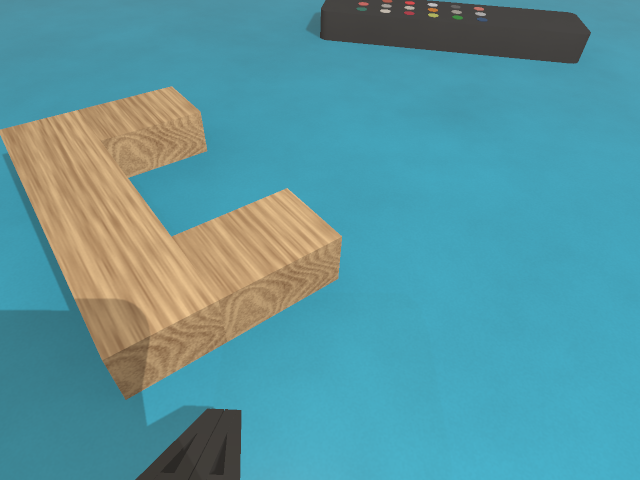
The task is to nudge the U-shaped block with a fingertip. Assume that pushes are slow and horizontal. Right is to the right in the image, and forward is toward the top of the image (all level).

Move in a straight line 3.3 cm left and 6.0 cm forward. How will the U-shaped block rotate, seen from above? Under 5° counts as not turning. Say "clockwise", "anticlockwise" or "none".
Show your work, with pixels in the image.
The push goes from [224, 437] to [150, 241].
In the image, it goes mostly up.
The center of mass is at [137, 205]. Projected to the push's height, it's at [136, 201].
The push's line passes through the center of mass.
Pushing up, through the center of mass, slides it with almost no turn.
Answer: none

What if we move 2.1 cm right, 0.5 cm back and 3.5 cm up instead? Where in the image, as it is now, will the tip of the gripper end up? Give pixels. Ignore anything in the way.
[329, 378]

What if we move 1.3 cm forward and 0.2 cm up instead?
[231, 377]

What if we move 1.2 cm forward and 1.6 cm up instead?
[224, 348]

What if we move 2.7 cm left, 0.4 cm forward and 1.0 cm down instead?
[117, 435]
